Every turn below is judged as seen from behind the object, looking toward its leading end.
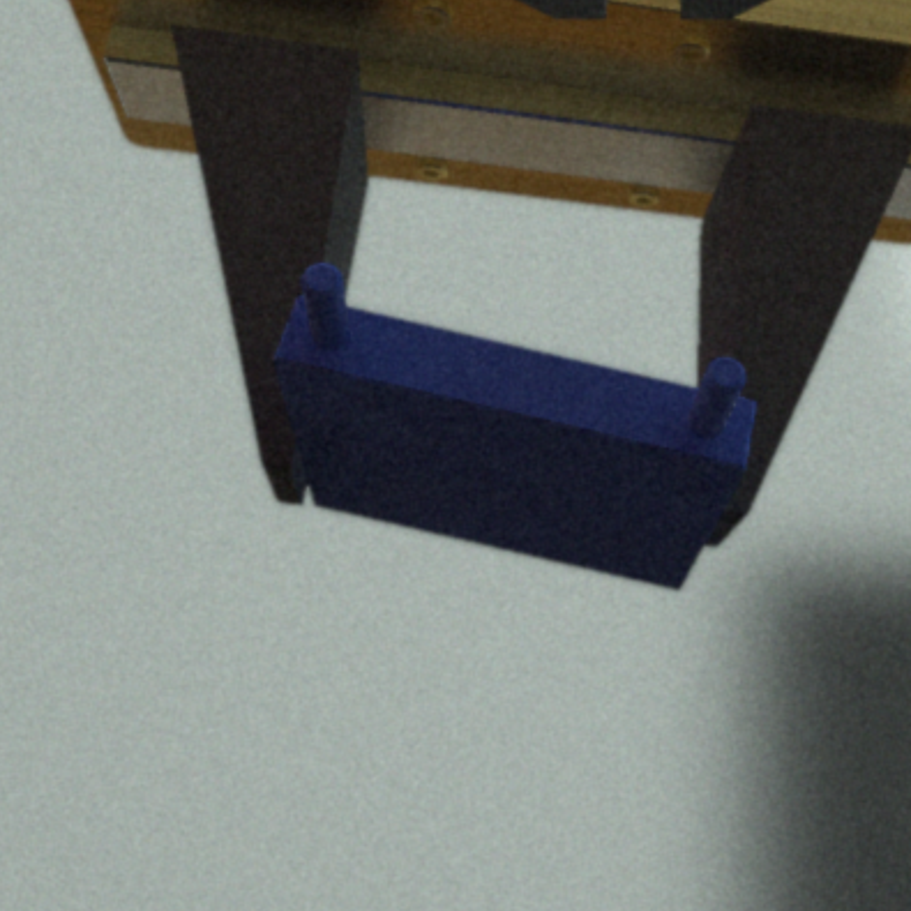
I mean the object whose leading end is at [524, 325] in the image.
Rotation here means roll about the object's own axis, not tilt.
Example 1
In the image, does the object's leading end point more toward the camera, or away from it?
Toward
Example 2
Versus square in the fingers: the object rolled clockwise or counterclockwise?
Counterclockwise
